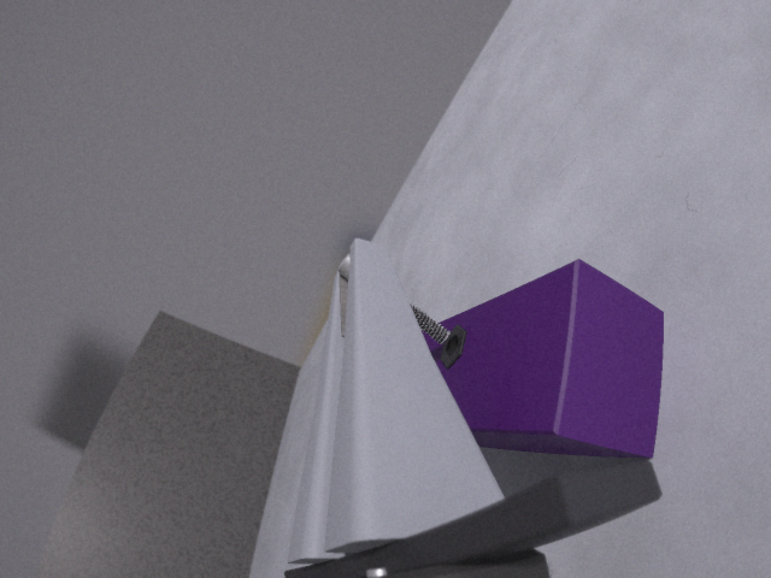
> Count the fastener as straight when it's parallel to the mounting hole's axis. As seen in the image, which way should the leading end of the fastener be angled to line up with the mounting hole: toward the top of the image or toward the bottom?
top
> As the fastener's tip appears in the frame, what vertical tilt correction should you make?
Tip tilted up
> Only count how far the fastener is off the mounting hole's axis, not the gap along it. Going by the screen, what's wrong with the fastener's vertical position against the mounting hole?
It's high
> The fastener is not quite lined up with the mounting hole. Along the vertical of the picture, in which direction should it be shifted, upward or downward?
Downward
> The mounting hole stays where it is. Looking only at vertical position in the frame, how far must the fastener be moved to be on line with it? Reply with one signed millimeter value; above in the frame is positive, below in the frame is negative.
-2 mm
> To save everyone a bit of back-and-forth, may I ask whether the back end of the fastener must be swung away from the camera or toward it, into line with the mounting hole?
Toward
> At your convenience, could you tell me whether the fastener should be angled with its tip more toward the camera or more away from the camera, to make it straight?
Away
